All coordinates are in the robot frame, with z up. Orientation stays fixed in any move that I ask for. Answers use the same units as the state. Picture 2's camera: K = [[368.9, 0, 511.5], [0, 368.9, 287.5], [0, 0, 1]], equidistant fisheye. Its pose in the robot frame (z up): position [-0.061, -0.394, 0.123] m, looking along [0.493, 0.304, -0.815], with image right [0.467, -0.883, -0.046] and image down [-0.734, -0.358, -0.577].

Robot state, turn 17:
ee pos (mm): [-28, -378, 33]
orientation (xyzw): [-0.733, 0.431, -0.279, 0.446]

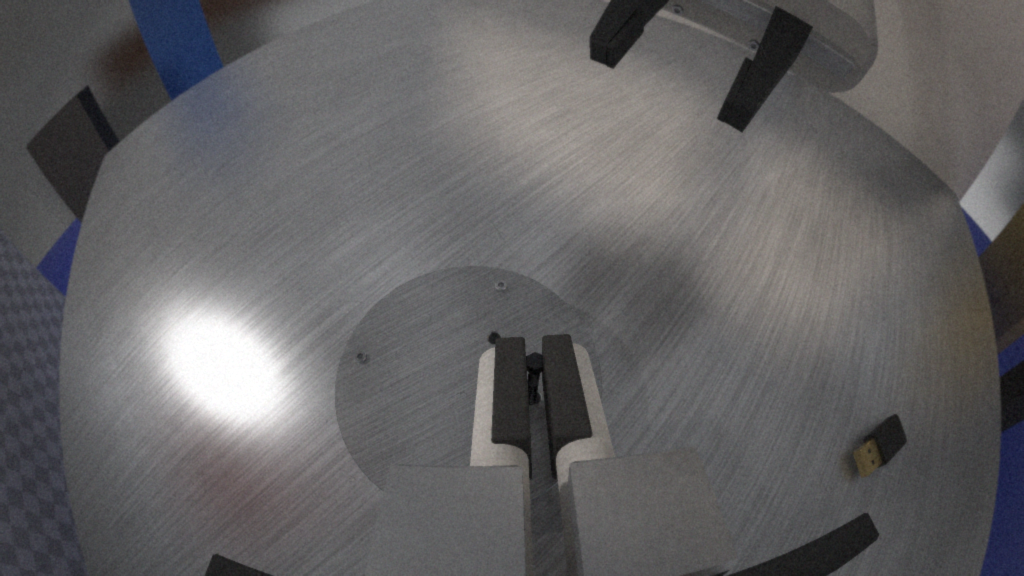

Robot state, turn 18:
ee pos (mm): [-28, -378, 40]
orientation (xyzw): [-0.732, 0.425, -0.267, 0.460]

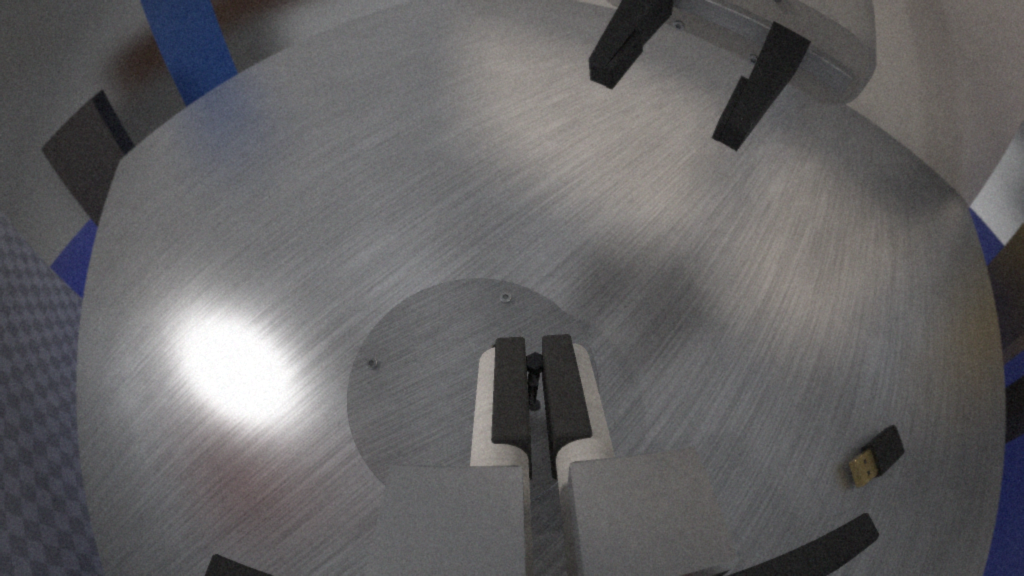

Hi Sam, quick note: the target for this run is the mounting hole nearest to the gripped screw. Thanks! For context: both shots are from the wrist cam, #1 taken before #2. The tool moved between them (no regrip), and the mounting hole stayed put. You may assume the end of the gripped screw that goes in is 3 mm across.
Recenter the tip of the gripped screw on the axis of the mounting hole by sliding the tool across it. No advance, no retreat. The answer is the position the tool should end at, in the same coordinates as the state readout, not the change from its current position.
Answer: [-26, -378, 40]
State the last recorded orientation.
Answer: [-0.732, 0.425, -0.267, 0.460]
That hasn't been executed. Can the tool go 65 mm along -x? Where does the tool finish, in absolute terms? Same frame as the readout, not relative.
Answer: [-93, -378, 40]
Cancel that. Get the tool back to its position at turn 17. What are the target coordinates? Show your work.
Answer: Now at [-28, -378, 40]
Move by [0, 0, -7]
x: -28 + 0 = -28
y: -378 + 0 = -378
z: 40 - 7 = 33
Answer: [-28, -378, 33]
